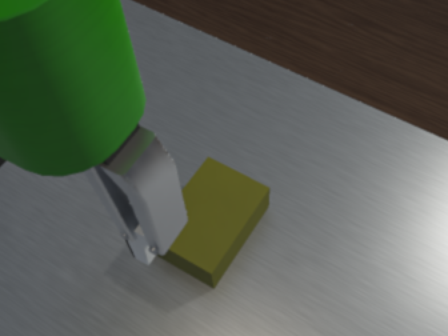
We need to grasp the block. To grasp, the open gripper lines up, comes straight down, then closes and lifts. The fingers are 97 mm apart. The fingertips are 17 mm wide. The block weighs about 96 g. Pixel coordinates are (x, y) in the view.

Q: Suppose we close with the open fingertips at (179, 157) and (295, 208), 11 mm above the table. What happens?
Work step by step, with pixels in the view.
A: Way in: clear.
The fingers overlap it by 16 mm from their tips.
Width at the pads: 51 mm
Once gripped, the pads press on it head-on.
Weight: about 96 g
Center of mass: (211, 220), 35 mm horizontally from the middle of where it's gripped
The pads can hold that.
Answer: It's held firmly, and lifts cleanly.
